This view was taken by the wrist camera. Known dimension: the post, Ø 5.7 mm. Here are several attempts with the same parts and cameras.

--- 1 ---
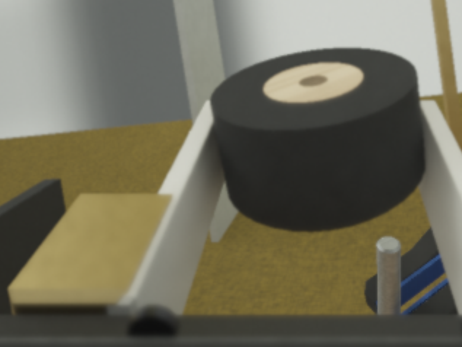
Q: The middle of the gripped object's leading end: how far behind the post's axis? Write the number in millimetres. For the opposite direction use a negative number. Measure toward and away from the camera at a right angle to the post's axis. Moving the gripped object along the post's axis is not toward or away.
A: -8.6

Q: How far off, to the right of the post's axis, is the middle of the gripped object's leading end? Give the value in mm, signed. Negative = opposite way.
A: -13.7

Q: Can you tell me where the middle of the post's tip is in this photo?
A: (388, 243)

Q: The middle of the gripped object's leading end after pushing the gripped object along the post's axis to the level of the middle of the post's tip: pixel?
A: (330, 269)

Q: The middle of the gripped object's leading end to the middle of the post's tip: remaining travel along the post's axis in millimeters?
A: 25.3 mm

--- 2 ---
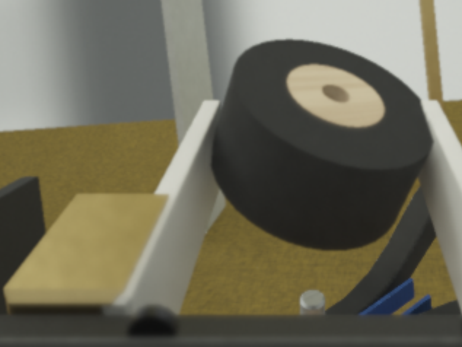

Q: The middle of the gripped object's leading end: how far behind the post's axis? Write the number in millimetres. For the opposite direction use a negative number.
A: 1.8

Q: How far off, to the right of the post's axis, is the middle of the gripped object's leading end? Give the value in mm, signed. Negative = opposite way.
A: -1.1

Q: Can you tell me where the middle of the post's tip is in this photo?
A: (312, 297)

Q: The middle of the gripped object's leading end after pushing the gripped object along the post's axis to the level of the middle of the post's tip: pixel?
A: (307, 291)

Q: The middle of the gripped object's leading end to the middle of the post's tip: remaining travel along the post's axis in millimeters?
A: 31.1 mm

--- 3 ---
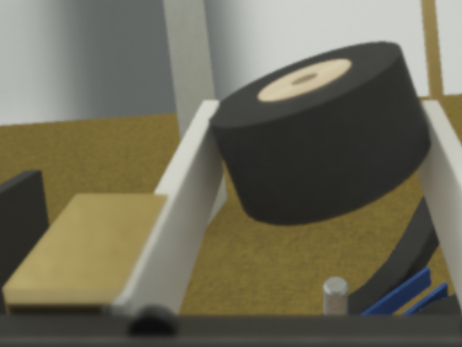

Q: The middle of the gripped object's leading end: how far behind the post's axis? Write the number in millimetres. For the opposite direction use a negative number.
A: -2.9

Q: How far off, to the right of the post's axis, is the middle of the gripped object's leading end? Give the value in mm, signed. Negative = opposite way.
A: -0.1

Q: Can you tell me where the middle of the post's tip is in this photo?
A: (335, 284)

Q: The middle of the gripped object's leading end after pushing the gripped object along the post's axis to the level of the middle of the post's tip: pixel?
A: (335, 294)

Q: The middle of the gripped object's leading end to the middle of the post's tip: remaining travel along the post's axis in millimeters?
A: 32.7 mm

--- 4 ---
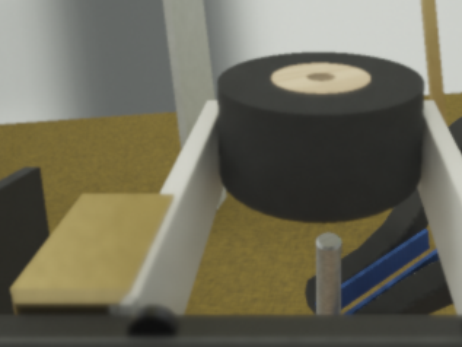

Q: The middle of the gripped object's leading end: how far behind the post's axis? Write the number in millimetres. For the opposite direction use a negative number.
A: -0.2

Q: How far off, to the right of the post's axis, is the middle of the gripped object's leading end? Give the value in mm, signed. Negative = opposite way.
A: -1.8

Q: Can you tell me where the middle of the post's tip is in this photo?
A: (328, 239)

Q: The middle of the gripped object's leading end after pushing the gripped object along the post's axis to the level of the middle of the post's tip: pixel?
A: (320, 240)

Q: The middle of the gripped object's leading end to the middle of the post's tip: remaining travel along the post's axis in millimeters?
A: 17.9 mm

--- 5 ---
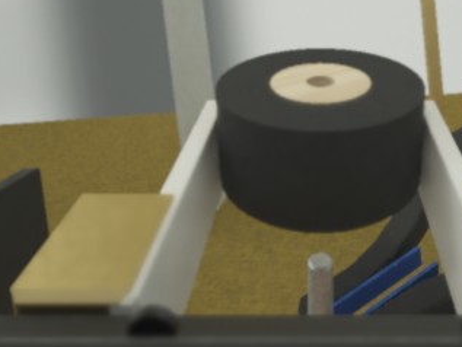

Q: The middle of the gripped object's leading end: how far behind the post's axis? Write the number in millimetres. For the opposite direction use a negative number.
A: 0.0

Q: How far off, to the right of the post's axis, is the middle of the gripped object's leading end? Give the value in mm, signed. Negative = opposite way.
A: 0.0

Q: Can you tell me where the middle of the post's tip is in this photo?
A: (320, 260)

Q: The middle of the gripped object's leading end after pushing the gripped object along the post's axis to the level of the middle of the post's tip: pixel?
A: (320, 260)

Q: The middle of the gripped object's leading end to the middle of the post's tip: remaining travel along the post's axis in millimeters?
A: 22.9 mm

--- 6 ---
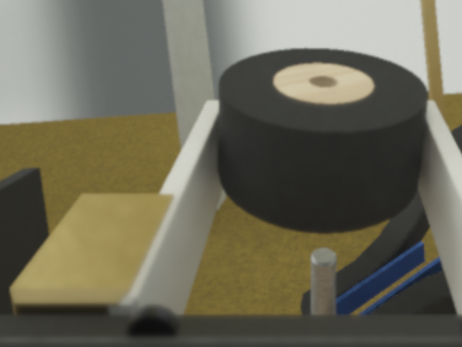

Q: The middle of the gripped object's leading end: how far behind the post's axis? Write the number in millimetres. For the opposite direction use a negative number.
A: 0.7

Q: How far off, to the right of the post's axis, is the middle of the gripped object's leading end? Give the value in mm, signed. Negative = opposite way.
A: -1.1

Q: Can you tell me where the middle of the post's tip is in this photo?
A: (323, 255)

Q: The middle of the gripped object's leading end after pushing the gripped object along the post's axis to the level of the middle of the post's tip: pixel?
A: (318, 252)

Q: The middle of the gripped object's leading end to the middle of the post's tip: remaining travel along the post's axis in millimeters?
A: 21.0 mm

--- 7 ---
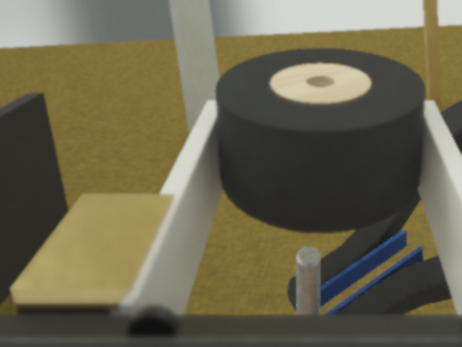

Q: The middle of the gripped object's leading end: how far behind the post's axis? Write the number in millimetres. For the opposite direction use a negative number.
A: 0.0

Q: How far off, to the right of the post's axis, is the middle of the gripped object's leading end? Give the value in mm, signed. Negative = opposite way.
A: 2.3

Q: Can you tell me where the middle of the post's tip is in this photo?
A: (308, 255)

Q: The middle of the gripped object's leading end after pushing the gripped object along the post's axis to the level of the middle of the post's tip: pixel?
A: (318, 255)

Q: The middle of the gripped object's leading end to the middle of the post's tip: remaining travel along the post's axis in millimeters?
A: 24.9 mm

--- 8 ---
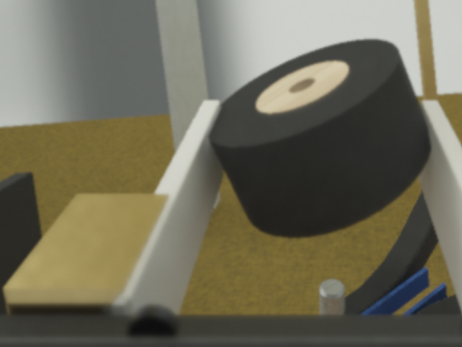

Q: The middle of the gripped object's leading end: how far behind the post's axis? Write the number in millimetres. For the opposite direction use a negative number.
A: 0.7

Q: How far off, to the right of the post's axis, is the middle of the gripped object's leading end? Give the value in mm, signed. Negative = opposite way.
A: 1.0

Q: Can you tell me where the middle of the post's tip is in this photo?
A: (332, 286)

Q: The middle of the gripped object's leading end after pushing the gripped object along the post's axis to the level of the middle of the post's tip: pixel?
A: (336, 284)

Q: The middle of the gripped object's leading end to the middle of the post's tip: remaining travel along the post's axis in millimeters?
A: 29.8 mm
